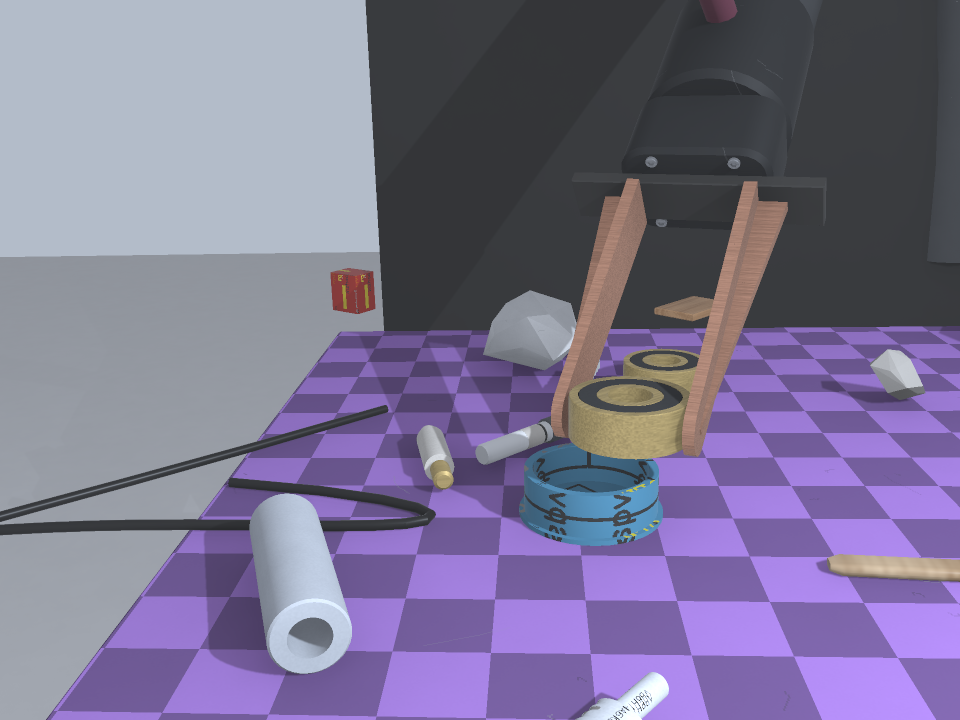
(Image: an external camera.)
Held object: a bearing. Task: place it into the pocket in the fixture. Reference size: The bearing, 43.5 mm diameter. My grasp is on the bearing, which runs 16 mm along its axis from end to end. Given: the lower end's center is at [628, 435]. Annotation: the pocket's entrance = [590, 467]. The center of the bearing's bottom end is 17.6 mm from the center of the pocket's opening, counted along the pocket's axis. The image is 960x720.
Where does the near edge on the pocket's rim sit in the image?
[589, 491]

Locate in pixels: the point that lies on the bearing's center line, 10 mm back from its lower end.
[629, 409]

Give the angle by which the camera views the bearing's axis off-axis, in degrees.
68

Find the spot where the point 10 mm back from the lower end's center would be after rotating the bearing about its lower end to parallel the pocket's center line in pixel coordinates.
[629, 409]

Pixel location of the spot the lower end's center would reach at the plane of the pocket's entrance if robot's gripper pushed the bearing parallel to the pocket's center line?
[627, 480]

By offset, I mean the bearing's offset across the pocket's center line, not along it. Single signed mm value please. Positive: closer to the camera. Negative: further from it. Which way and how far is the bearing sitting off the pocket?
11
